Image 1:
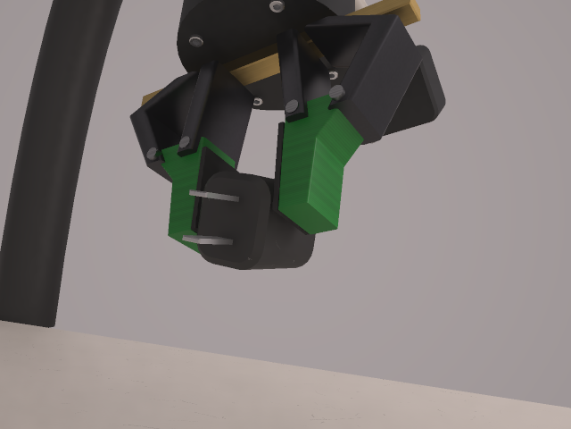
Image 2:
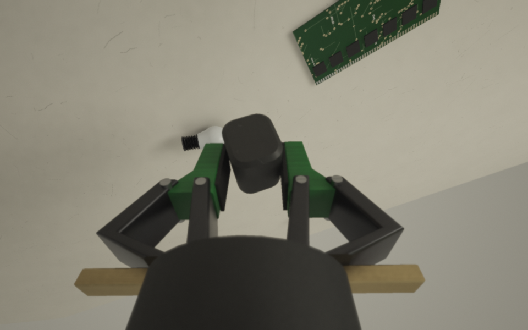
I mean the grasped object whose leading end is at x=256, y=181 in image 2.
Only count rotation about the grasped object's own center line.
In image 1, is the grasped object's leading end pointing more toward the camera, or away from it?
toward

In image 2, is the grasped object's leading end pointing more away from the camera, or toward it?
away

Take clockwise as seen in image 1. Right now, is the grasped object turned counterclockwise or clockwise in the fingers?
clockwise
